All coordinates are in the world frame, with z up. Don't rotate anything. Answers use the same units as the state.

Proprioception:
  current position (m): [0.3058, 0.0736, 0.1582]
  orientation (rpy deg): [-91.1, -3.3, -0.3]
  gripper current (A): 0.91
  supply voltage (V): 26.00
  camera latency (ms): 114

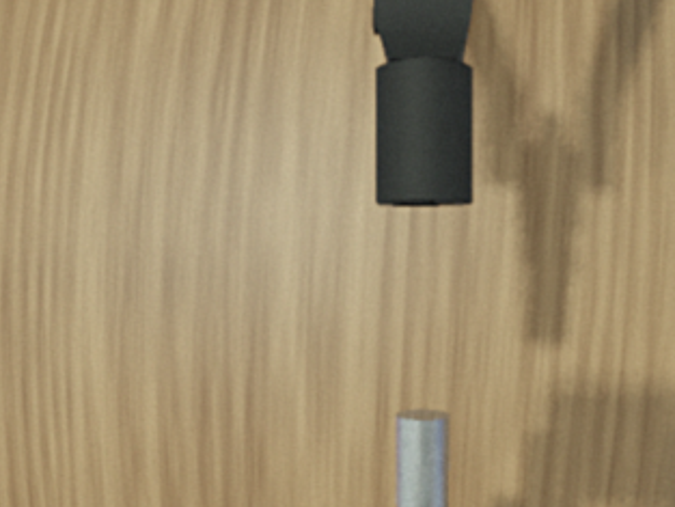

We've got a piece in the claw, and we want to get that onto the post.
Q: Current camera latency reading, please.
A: 114 ms

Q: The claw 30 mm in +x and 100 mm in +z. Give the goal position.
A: [0.3358, 0.0736, 0.2582]
